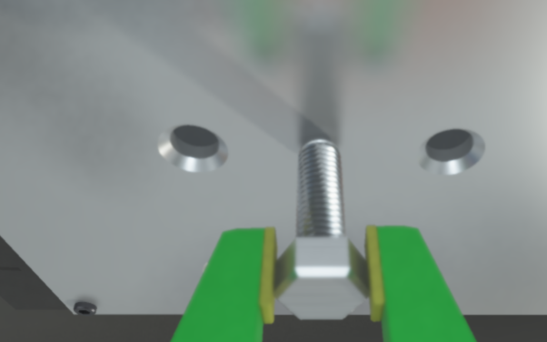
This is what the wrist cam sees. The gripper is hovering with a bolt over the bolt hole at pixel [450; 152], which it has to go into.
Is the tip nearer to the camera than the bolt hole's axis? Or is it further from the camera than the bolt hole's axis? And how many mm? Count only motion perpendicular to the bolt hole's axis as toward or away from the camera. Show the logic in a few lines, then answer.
Tip at (319, 155), bolt hole at (450, 152)
Gap along the axis ≈ 1.4 mm
Pushed straight in, it lands at (319, 149)
Its miss has a component of 18.1 px nearer to the camera
Scale that way ≈ 3.68 px/mm
Offset = 18.1 / 3.68 = 4.9 mm
Final answer: nearer, 4.9 mm

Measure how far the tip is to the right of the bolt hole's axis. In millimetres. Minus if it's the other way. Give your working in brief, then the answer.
Tip at (319, 155), bolt hole at (450, 152)
Gap along the axis ≈ 1.4 mm
Pushed straight in, it lands at (319, 149)
Its miss has a component of 130.4 px to the left
Scale that way ≈ 5.47 px/mm
Offset = 130.4 / 5.47 = 23.8 mm
Final answer: -23.8

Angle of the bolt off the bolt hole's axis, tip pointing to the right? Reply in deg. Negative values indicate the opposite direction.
-2

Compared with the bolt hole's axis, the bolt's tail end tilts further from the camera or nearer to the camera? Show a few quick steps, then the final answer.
Tip at (319, 155)
30 mm back along its center line: (321, 291)
If it were straight, that would be at (319, 306)
The difference has a component of 12.9 px nearer to the camera
At about 3.17 px/mm, that's 12.9 / 3.17 = 4.1 mm
Its tail end leans asin(4.1 / 30) = 8° that way, so its tip points further from the camera
Final answer: nearer

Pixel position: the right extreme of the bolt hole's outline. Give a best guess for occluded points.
(475, 150)

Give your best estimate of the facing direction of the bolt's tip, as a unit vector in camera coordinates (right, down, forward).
[-0.03, -0.76, 0.65]
